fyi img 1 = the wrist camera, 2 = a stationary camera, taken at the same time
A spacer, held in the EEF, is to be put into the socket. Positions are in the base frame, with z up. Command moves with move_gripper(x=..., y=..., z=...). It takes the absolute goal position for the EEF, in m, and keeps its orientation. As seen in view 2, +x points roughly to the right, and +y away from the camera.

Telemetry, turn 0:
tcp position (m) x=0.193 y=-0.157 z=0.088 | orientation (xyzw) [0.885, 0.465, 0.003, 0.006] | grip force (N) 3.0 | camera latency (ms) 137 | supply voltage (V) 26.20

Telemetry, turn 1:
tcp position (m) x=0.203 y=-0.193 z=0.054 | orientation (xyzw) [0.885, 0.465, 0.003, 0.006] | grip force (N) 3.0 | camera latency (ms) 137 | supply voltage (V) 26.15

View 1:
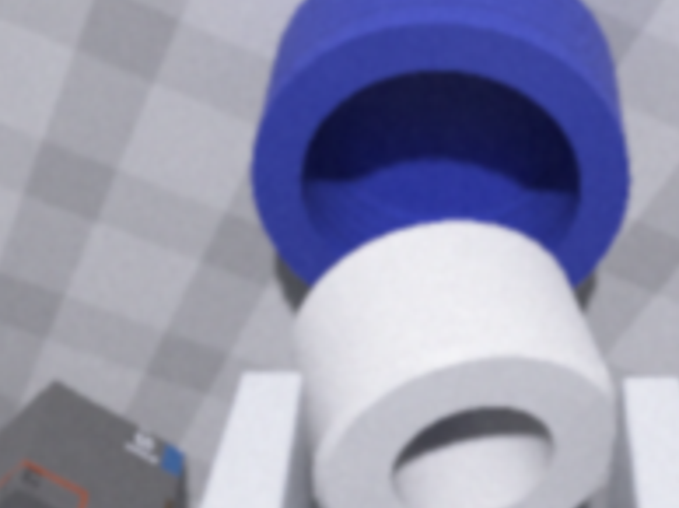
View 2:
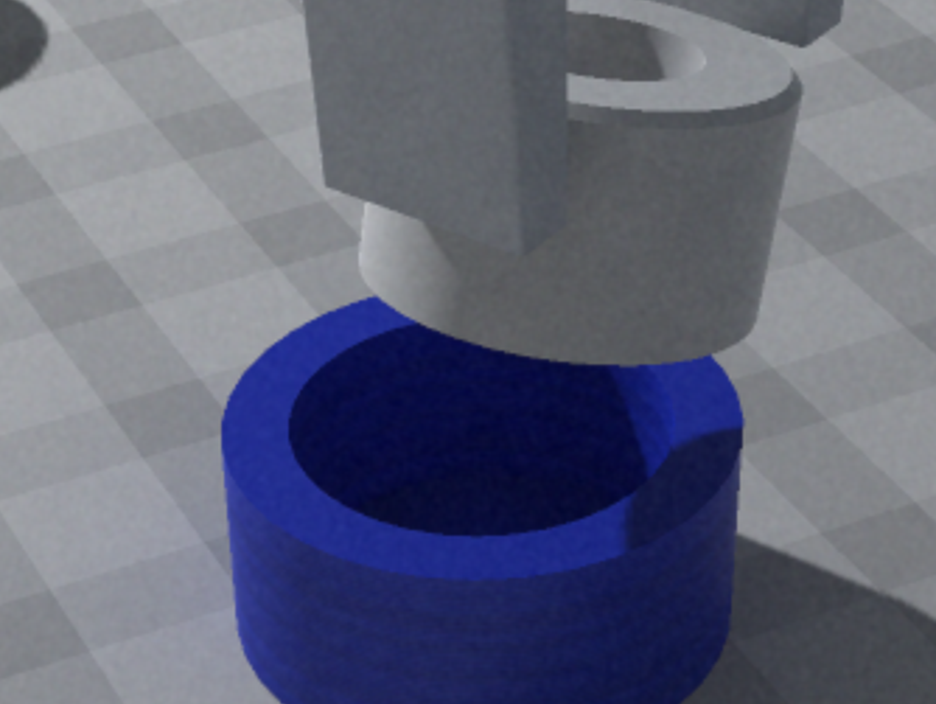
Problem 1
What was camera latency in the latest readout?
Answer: 137 ms
